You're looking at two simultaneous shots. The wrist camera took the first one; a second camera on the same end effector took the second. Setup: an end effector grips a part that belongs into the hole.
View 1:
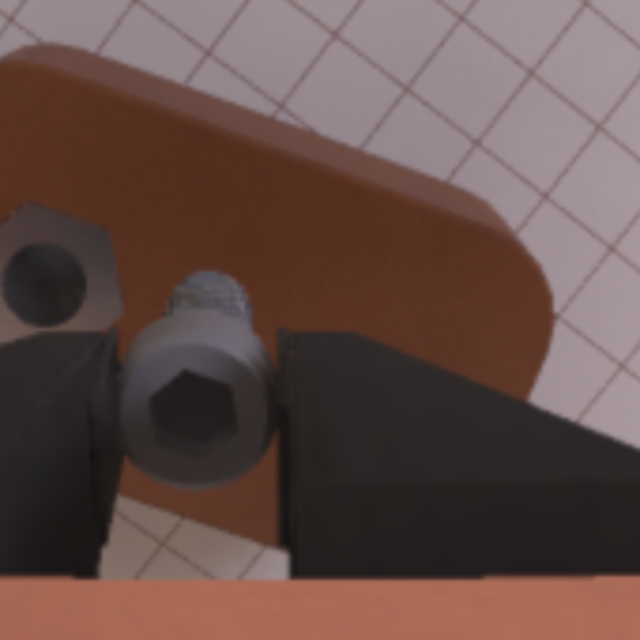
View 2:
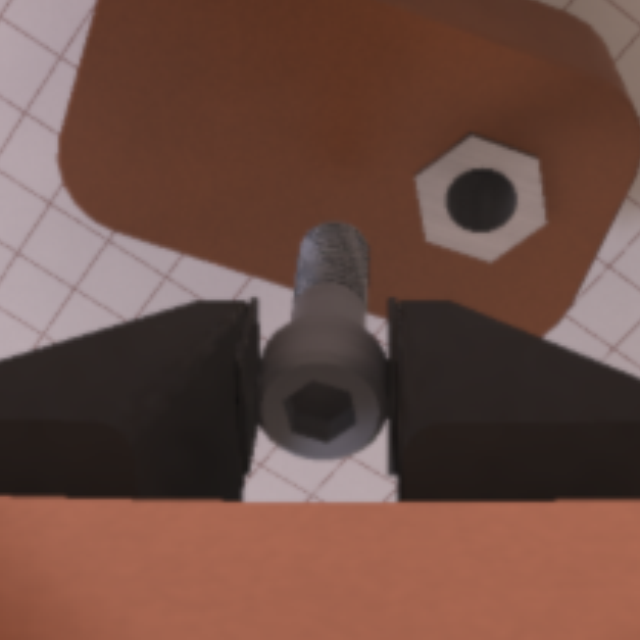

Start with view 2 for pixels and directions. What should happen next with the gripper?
Shift the part 17.2 mm to the right. Then slide it straight in.
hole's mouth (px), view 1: [43, 285]
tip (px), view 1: [209, 312]
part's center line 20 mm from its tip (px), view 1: [200, 371]
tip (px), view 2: [334, 250]
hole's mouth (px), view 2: [481, 200]
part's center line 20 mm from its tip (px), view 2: [326, 345]
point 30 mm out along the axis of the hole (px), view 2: [498, 329]
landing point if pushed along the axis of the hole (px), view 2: [339, 202]
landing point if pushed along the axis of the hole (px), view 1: [213, 282]
